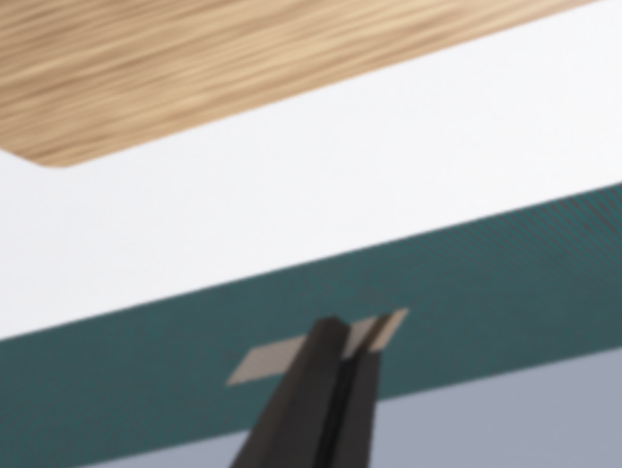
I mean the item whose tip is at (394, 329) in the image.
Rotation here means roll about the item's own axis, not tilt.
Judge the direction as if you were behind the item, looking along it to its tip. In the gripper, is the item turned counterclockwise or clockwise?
Counterclockwise

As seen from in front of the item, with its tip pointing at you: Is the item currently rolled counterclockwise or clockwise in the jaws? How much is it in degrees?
Clockwise, 16°

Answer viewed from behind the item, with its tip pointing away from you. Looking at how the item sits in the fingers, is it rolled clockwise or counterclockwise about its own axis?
Counterclockwise

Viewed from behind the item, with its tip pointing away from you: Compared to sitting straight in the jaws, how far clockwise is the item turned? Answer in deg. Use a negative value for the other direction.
-16
